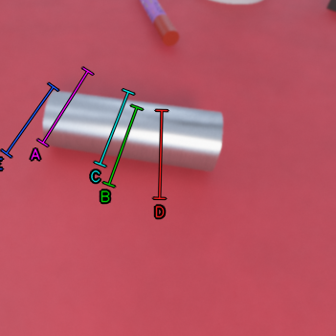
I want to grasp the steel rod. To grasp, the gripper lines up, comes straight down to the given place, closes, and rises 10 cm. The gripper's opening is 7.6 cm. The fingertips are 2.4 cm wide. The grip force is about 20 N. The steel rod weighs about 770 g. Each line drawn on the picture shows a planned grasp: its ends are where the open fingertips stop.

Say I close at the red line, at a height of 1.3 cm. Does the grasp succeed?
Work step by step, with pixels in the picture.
Open fingertips: (159, 198) and (161, 110)
Way in: clear.
The fingers overlap it by 2.3 cm from their tips.
Width at the pads: 3.7 cm
Once gripped, the pads press on it head-on.
Weight: about 770 g
Center of mass: (130, 129), 2.0 cm horizontally from the middle of where it's gripped
The pads can hold that.
Answer: Yes.
